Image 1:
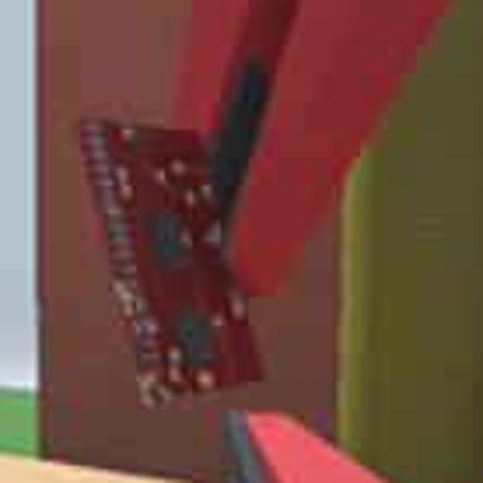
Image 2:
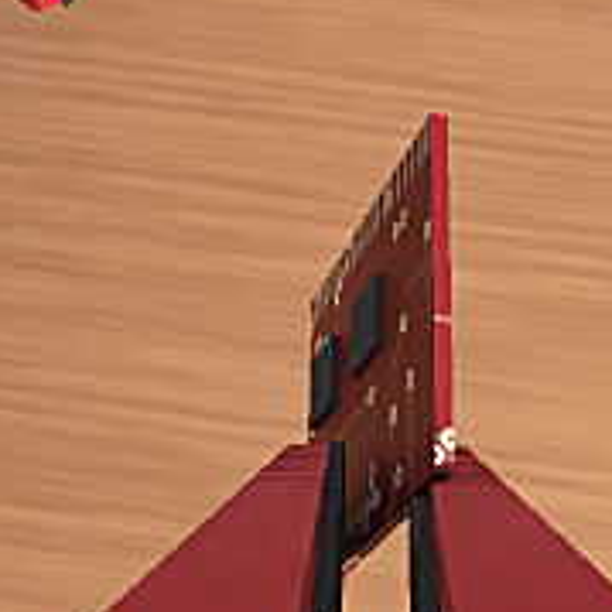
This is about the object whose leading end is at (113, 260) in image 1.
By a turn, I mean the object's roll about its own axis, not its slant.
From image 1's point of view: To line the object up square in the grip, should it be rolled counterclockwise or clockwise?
clockwise
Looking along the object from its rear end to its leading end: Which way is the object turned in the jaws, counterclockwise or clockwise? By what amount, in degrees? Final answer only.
clockwise, 18°
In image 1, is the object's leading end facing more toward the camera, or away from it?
toward
